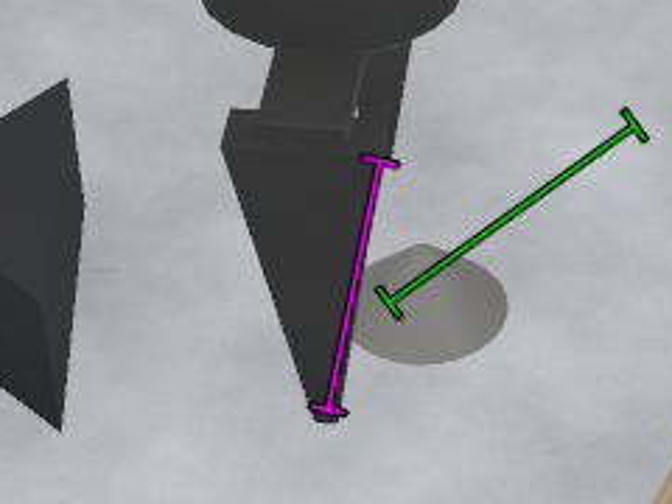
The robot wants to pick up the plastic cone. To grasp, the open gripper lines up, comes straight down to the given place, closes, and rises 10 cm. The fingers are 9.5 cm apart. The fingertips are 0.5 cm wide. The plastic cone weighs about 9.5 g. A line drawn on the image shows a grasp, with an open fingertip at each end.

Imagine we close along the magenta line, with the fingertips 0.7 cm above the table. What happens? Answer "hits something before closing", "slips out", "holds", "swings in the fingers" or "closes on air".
closes on air
